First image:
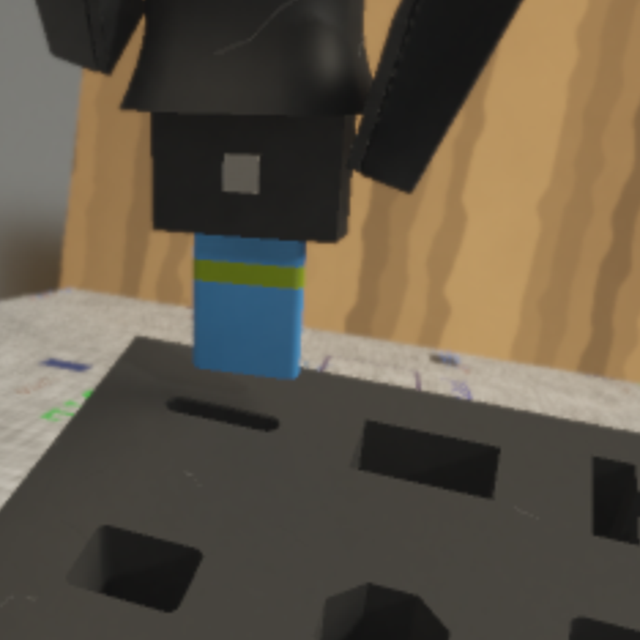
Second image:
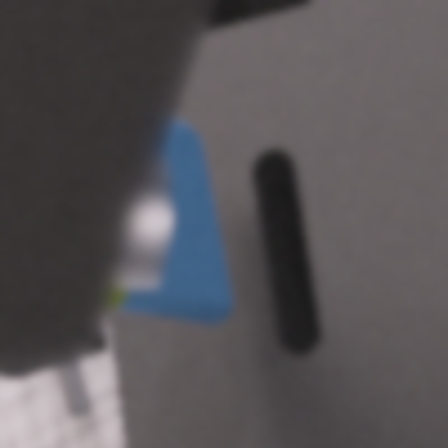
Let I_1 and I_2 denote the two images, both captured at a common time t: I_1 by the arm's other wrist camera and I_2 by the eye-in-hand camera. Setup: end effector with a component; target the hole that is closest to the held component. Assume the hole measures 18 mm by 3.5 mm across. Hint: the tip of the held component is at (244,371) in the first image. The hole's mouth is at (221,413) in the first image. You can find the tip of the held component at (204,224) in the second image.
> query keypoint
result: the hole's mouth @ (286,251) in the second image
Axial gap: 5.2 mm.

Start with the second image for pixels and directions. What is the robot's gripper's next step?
Tilt the component's rear end 15° to the right and 6° toward the top of the picture, pivoting on its tip. Shift the component 5.3 mm to the right and 1.5 mm toward the bottom of the picture. Then push it straight in.
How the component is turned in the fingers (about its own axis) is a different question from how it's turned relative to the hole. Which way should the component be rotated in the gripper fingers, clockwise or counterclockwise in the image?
Counterclockwise
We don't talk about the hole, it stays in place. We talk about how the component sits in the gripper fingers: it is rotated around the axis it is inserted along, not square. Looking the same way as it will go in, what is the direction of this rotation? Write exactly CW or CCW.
CW
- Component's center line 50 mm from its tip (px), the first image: (255,26)
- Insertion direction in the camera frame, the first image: [0.01, 0.80, 0.60]
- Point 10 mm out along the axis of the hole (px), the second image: (244,217)
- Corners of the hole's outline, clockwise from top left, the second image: (251,159), (289,149), (321,347), (282,355)
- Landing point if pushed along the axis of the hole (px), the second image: (227,242)
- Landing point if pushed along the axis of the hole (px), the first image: (243,398)
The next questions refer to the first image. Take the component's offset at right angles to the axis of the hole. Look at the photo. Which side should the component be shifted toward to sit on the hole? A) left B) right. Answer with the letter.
A
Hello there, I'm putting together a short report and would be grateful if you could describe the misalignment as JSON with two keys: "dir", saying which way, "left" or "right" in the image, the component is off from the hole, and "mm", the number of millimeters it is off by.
{"dir": "right", "mm": 3.4}
